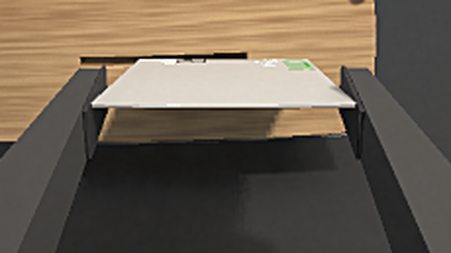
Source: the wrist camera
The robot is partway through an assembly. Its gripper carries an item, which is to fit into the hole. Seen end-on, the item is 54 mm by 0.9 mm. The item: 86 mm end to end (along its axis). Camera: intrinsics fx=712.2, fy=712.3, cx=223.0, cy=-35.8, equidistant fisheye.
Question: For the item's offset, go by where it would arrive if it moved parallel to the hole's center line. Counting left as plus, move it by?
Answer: 20.3 mm
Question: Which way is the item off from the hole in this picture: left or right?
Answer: right
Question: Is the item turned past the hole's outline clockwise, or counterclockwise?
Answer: clockwise
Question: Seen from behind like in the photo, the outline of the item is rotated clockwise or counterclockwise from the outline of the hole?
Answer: clockwise
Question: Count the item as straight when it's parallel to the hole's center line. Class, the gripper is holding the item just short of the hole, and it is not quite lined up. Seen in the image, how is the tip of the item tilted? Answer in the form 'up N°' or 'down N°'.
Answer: down 7.7°
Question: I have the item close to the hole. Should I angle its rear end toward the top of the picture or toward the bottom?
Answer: Bottom
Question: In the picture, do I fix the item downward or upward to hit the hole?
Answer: Fix it downward in the picture.
